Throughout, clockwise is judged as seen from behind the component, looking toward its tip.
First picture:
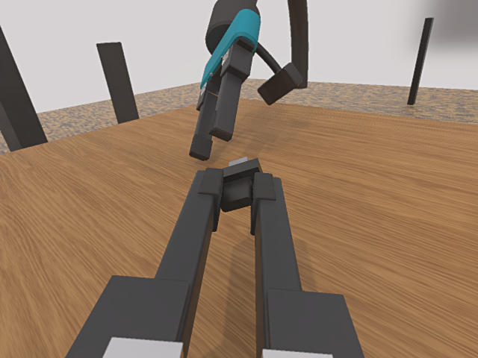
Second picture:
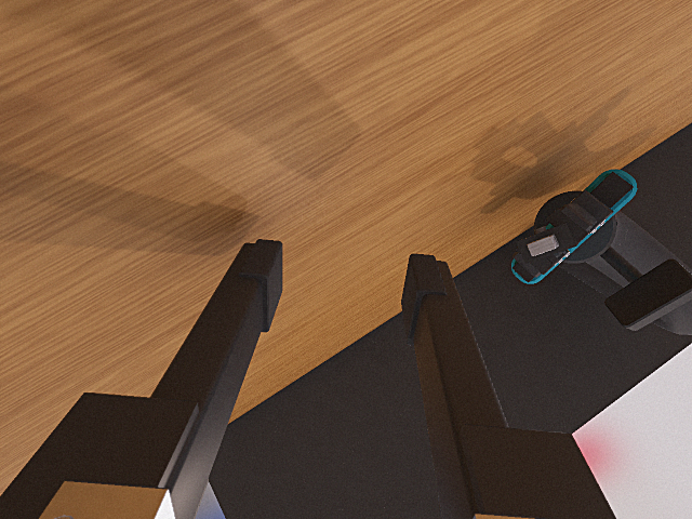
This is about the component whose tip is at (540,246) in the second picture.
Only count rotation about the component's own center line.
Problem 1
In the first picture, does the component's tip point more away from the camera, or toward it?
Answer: away

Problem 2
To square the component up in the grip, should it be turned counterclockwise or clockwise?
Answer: clockwise
